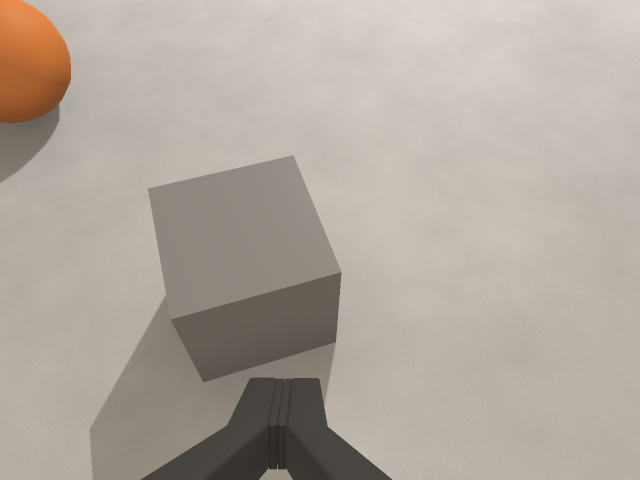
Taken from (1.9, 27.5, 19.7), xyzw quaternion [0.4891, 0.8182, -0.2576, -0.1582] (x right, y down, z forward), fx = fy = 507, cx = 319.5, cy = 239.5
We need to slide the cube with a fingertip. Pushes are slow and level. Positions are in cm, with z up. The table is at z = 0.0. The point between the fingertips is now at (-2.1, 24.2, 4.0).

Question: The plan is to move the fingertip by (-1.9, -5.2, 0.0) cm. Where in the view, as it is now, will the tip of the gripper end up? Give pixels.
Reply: (186, 282)

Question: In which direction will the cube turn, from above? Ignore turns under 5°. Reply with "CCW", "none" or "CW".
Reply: CW
